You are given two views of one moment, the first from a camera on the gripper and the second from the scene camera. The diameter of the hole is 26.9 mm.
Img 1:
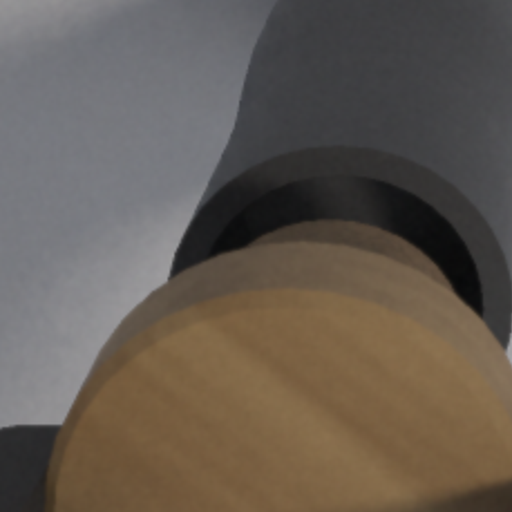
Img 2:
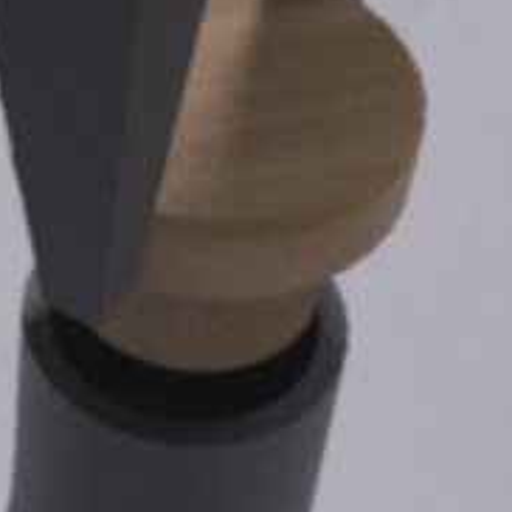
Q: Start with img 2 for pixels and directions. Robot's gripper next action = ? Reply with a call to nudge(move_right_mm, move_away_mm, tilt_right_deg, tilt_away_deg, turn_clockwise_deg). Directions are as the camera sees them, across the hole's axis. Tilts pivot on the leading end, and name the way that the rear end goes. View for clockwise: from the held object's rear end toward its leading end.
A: nudge(-0.2, 0.1, 0, 0, 0)
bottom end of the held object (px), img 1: (331, 346)
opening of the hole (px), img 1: (340, 308)
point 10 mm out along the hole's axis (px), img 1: (327, 362)
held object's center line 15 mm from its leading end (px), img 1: (309, 438)
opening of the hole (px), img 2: (183, 315)
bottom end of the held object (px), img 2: (191, 272)
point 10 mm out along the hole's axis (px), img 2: (192, 249)
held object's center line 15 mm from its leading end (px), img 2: (205, 166)
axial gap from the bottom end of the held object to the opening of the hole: 6.8 mm
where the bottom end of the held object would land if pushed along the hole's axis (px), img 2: (185, 316)
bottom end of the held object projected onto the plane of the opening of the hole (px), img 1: (340, 310)
